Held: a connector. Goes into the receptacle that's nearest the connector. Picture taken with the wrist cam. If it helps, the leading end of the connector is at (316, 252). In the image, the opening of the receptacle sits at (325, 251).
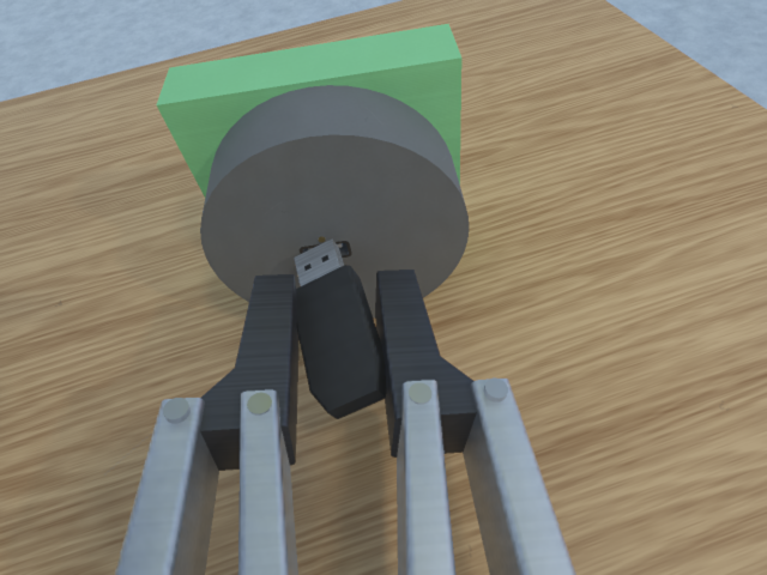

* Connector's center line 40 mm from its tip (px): (349, 377)
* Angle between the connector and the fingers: 11.5 deg
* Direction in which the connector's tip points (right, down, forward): [-0.27, -0.76, 0.59]
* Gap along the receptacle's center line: 3 mm
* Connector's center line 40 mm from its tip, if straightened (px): (317, 382)
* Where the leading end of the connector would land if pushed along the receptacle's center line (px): (316, 244)

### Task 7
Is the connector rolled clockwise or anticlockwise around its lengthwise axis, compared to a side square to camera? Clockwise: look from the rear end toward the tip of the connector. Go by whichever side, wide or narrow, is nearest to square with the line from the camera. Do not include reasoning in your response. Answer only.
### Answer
Anticlockwise

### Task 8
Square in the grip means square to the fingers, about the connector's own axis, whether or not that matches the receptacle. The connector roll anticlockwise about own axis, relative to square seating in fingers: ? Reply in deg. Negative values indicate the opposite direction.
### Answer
24.4

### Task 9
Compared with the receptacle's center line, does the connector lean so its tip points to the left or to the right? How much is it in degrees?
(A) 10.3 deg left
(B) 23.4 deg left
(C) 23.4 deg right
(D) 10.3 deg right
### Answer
A

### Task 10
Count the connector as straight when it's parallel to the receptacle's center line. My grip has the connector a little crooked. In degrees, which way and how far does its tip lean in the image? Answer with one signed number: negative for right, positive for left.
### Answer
10.3°

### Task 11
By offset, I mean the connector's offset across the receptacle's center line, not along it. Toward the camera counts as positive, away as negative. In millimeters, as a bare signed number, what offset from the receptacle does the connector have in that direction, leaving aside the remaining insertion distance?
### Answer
3

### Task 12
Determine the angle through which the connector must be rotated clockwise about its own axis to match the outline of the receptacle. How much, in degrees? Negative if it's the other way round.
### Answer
15.2

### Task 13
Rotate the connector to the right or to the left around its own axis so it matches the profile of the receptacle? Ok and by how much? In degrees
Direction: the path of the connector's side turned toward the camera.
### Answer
Right, 15.2 deg
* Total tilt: 10.4 deg
